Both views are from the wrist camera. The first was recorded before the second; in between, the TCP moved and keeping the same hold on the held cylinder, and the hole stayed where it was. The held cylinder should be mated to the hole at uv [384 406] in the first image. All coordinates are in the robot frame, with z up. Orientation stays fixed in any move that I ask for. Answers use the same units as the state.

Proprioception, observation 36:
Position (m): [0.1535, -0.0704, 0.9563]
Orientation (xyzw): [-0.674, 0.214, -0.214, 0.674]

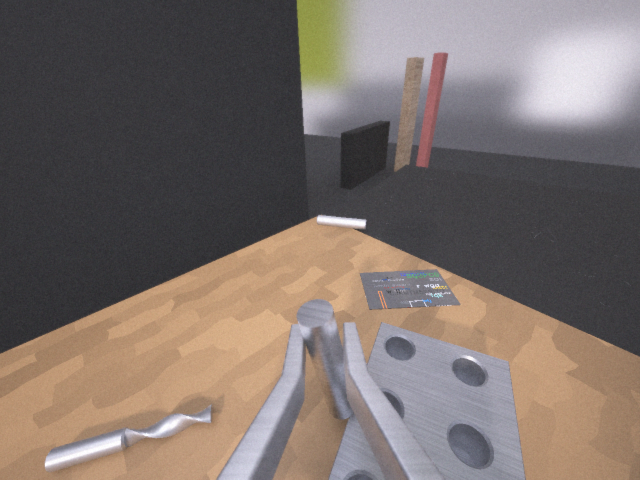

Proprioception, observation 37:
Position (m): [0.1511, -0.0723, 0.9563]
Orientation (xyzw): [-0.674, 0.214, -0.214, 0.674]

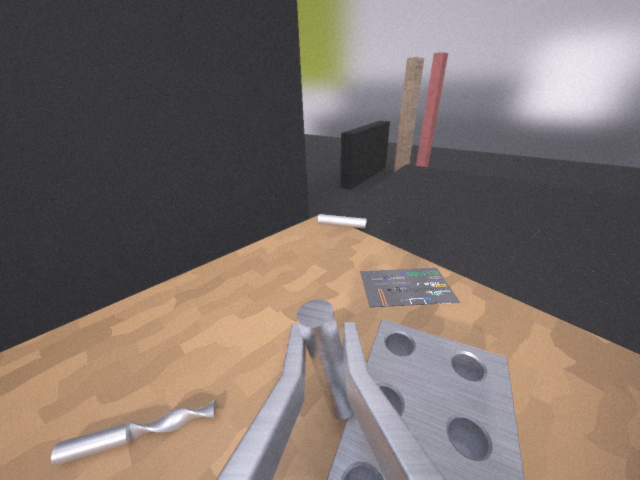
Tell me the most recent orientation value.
[-0.674, 0.214, -0.214, 0.674]
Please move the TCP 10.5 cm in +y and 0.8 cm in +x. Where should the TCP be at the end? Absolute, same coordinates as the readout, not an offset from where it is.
[0.1591, 0.0327, 0.9563]
